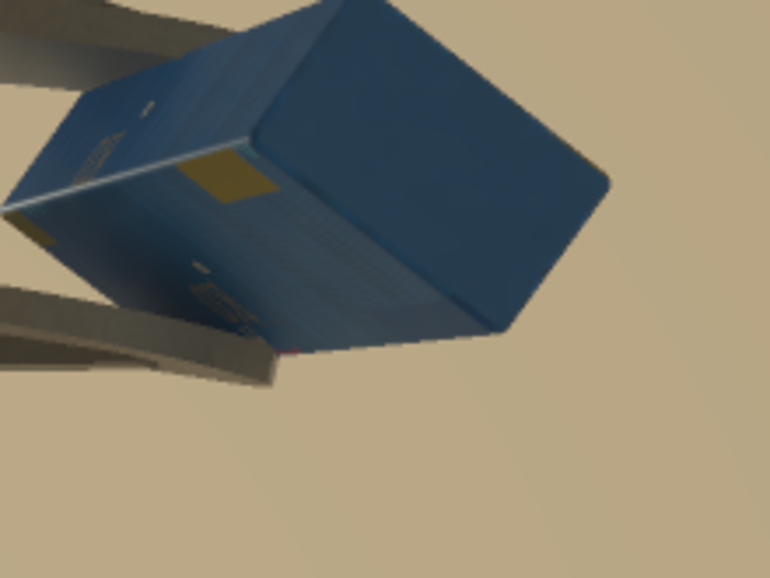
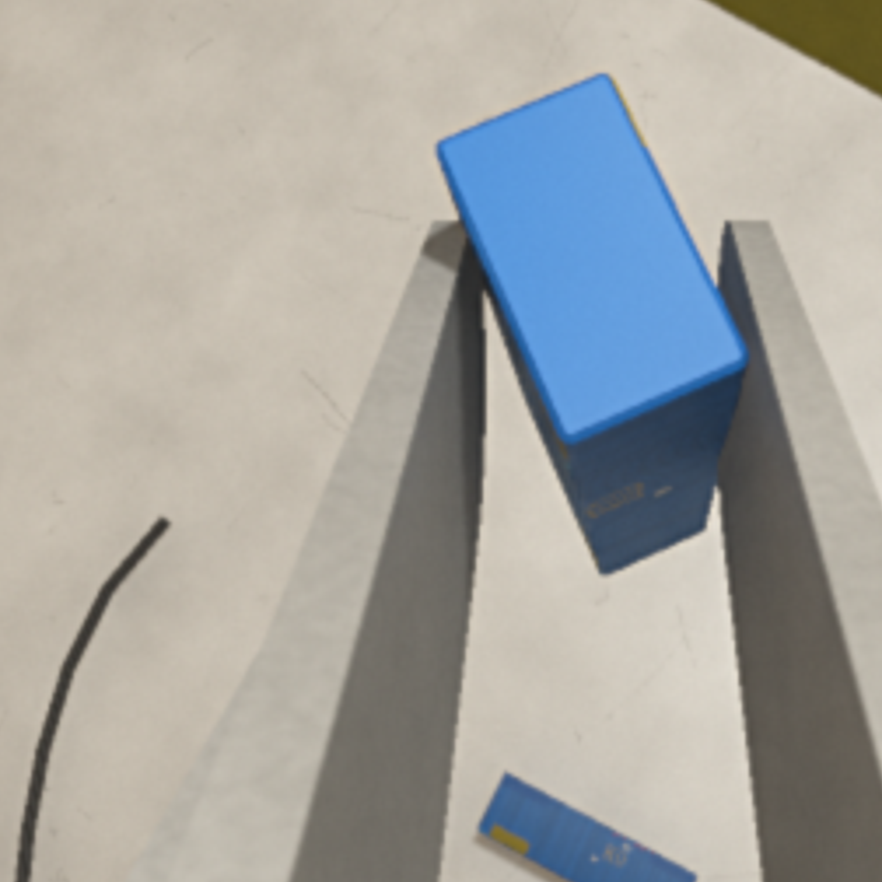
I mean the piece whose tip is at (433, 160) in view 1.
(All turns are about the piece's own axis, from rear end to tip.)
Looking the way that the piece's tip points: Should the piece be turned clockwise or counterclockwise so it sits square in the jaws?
Clockwise
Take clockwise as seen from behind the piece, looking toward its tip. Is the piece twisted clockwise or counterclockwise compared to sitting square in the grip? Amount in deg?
Counterclockwise, 24°
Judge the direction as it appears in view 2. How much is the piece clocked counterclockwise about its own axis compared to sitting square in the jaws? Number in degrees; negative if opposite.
24
